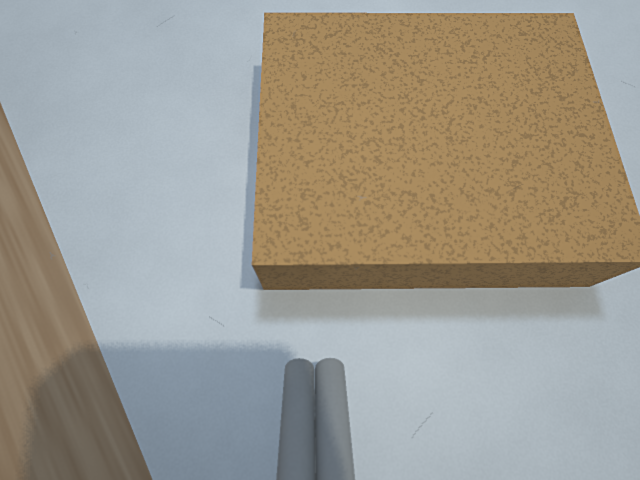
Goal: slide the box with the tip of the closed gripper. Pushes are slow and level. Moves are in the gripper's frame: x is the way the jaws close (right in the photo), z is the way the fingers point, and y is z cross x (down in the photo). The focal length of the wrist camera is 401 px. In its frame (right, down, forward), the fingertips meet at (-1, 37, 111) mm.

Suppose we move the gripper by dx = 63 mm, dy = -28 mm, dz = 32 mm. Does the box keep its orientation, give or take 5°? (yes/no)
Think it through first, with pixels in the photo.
The push goes from (314, 372) to (511, 227).
In the photo, it goes mostly right.
The center of mass is at (423, 147). Projected to the push's height, it's at (421, 153).
The push's line passes below the center of mass.
Pushing right, below the center of mass, turns it counterclockwise.
Answer: no
